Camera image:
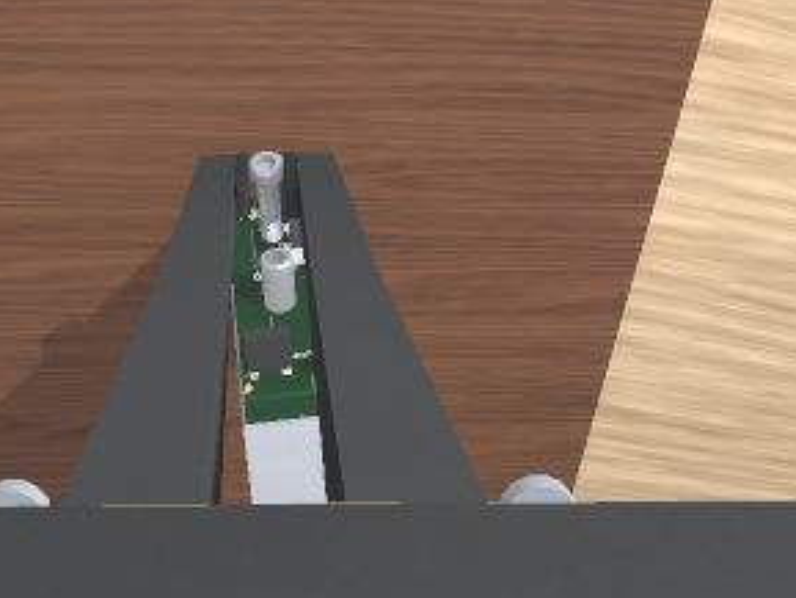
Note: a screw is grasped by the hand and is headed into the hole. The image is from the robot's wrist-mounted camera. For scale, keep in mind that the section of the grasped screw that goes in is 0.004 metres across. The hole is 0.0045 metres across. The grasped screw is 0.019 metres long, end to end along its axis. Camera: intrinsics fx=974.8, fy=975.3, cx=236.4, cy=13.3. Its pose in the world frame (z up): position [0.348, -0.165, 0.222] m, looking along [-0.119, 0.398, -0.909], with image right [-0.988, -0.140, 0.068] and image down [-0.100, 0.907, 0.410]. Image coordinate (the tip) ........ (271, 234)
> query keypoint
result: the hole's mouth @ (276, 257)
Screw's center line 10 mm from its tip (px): (268, 198)
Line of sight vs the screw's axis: 40 deg
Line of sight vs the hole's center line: 51 deg
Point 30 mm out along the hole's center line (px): (266, 141)
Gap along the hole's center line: 26 mm
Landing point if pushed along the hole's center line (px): (281, 339)
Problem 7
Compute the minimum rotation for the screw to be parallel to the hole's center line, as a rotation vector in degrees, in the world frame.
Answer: [12, 3, 0]
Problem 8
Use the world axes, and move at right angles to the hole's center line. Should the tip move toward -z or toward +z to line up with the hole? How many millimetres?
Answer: 25 mm -z
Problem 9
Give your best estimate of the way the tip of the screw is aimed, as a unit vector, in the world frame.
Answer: [-0.22, 0.95, -0.22]
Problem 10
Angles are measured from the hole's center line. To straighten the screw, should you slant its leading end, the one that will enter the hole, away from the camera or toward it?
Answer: toward
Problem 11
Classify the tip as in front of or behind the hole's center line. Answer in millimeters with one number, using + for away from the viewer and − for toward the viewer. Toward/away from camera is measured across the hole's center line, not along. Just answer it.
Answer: -25
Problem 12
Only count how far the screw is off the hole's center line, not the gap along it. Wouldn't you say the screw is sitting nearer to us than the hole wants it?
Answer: Yes
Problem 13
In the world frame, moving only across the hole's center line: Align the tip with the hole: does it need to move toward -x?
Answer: Yes
